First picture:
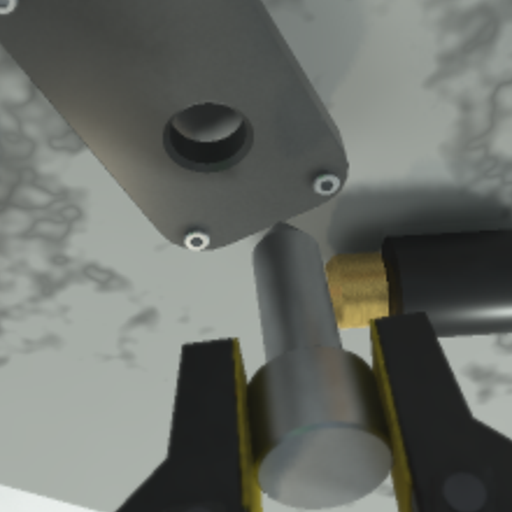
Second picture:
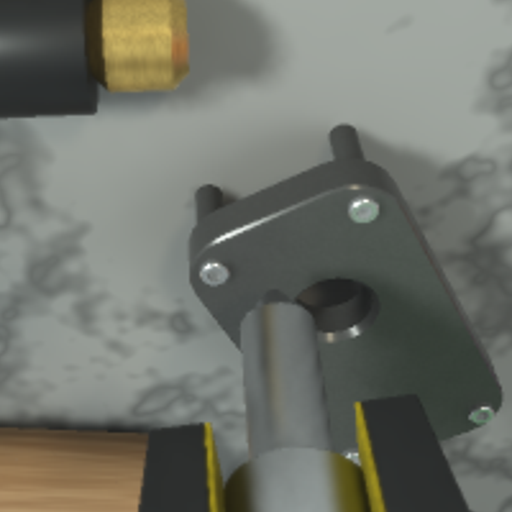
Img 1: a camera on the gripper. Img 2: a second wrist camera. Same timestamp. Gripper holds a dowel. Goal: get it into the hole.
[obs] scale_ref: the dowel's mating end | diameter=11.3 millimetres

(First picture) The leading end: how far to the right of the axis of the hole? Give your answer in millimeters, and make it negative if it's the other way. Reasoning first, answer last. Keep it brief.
Leading end at (280, 227), hole at (208, 138)
Gap along the axis ≈ 8.6 mm
Pushed straight in, it lands at (276, 193)
Its miss has a component of 61.6 px to the right
Scale that way ≈ 5.72 px/mm
Offset = 61.6 / 5.72 = 10.8 mm
Answer: 10.8
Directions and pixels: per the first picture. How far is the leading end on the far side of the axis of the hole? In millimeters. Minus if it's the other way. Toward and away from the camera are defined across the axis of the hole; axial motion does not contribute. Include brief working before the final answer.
The first picture: leading end at (280, 227), hole at (208, 138)
The second picture: leading end at (273, 294), hole at (334, 310)
Let g be the gap along the axis, d the offset away from the first picture's camera, and s the offset to the right in the first picture
s ≈ 10.8 mm
In the first picture it looks 15.9 mm out along the axis: 0.62 g + 0.78 d - 0.05 s = 15.9
In the second picture it looks -4.2 mm out along the axis: 0.74 g - 0.67 d - 0.1 s = -4.2
Solving: g = 8.6 mm, d = 14.2 mm
Answer: 14.2
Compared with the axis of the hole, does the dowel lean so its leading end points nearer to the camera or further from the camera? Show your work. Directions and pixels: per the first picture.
Leading end at (280, 227)
30 mm back along its center line: (307, 371)
If it were straight, that would be at (302, 376)
The difference has a component of 4.5 px nearer to the camera
At about 4.38 px/mm, that's 4.5 / 4.38 = 1.0 mm
Its back end leans asin(1.0 / 30) = 2° that way, so its leading end points further from the camera
Answer: further
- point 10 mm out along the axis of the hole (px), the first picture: (210, 177)
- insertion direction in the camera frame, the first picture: [-0.07, -0.57, 0.82]
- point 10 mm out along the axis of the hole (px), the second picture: (344, 356)
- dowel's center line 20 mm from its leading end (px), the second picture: (285, 402)
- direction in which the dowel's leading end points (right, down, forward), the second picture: [-0.03, -0.61, 0.79]
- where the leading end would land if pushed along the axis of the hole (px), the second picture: (268, 256)
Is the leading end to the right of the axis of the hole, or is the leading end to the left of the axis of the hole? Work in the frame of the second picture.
left
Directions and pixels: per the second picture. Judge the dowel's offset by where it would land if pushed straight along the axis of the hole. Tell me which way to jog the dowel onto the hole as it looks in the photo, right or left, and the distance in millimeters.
Right, 9.2 millimeters
